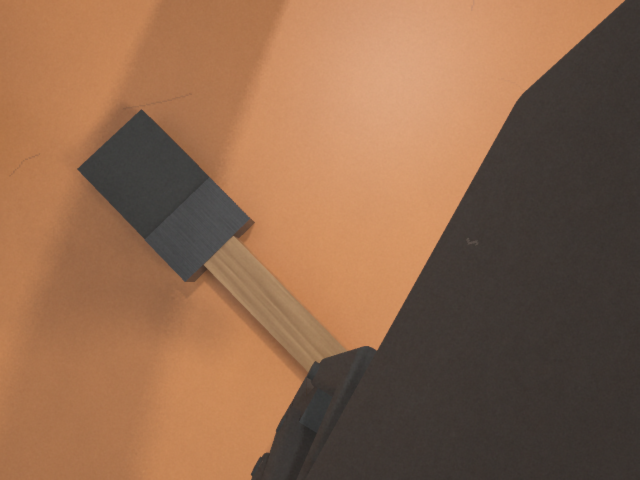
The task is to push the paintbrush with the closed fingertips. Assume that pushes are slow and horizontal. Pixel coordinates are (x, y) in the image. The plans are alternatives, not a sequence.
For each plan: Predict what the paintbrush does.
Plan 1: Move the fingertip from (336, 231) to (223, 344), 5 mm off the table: It slides, and turns clockwise by about 35° (seen from above).
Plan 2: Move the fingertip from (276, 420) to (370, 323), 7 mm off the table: It slides, and turns counterclockwise by about 25° (seen from above).
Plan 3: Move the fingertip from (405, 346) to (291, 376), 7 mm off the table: It slides, and turns clockwise by about 20° (seen from above).
